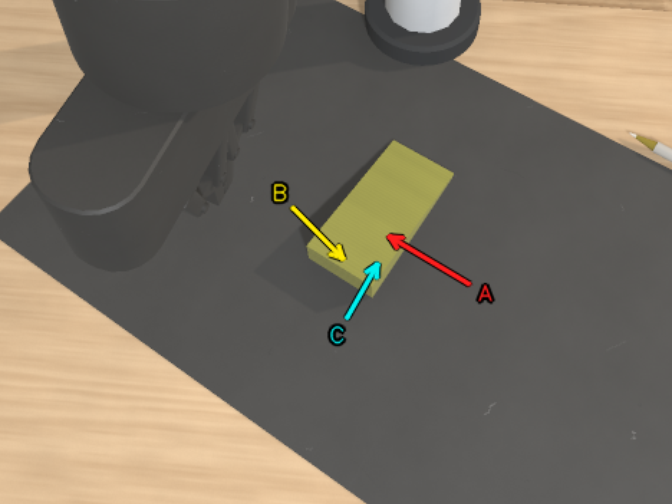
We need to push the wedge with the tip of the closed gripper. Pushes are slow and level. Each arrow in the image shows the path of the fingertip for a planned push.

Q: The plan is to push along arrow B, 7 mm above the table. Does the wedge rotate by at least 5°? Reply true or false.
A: true
